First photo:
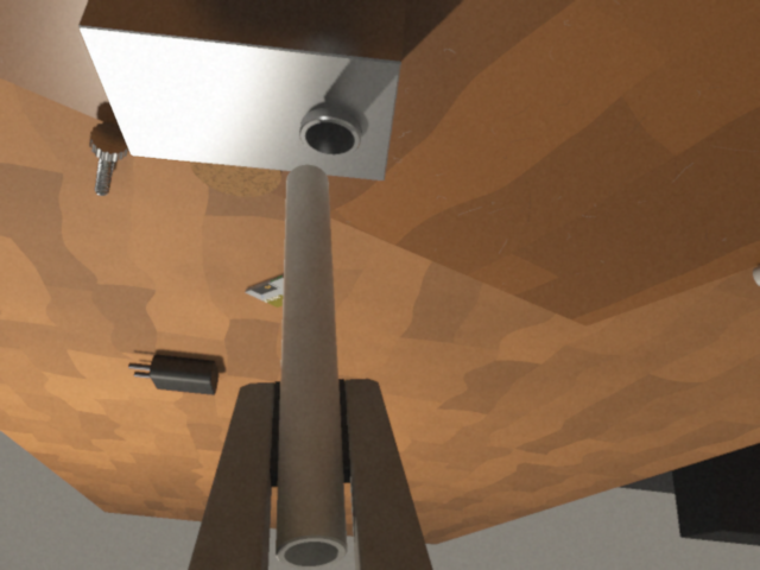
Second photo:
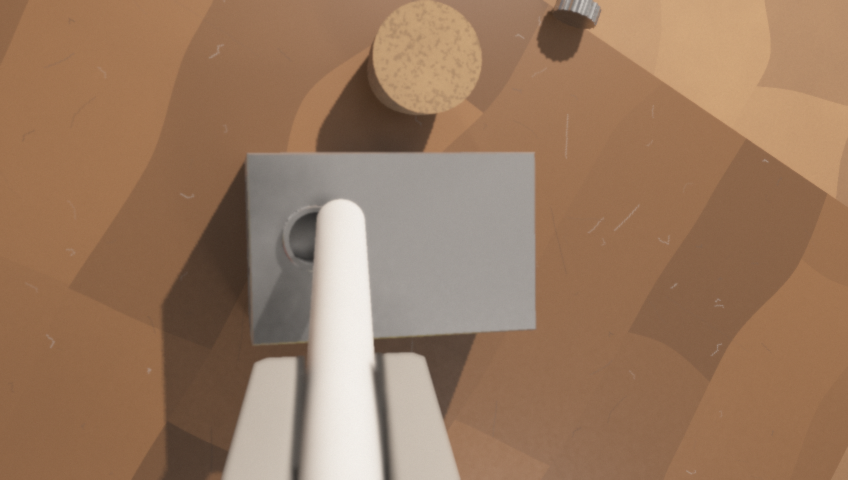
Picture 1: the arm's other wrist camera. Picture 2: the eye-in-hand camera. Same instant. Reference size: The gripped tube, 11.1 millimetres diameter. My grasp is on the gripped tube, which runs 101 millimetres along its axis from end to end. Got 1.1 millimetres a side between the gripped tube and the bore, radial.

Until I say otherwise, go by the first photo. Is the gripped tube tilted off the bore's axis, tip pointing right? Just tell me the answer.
no
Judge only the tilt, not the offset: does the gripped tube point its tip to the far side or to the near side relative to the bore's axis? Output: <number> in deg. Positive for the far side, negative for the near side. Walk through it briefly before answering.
If it were straight, the gripped tube would be seen about 55° from end-on
It's seen about 34° from end-on
Its tail end leans 55 - 34 = 21° to the near side, so its tip points to the far side
Final answer: 21
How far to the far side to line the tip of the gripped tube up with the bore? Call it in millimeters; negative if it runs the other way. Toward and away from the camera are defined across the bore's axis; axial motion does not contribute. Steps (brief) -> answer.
Tip at [307, 182], bore at [329, 138]
Gap along the axis ≈ 11.5 mm
Pushed straight in, it lands at [312, 147]
Its miss has a component of 11.5 px to the far side
Scale that way ≈ 2.34 px/mm
Offset = 11.5 / 2.34 = 4.9 mm
Final answer: -4.9
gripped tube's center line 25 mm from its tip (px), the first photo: [308, 242]
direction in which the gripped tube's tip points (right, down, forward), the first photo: [-0.09, -0.68, 0.73]
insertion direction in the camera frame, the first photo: [0.07, -0.89, 0.45]
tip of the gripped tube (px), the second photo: [340, 221]
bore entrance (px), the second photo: [316, 239]
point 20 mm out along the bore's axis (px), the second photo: [324, 243]
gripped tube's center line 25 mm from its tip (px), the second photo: [340, 268]
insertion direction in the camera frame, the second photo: [-0.23, -0.05, 0.97]
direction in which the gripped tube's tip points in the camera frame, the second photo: [-0.10, -0.40, 0.91]
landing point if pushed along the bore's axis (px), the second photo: [334, 220]
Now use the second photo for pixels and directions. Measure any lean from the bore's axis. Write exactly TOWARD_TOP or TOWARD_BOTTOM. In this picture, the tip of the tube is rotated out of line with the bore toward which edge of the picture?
TOWARD_TOP
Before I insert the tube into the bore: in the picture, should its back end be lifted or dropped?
Lifted
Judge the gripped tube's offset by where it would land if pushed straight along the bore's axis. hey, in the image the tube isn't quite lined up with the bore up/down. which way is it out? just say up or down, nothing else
up
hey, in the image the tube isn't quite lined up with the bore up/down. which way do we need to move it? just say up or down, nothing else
down
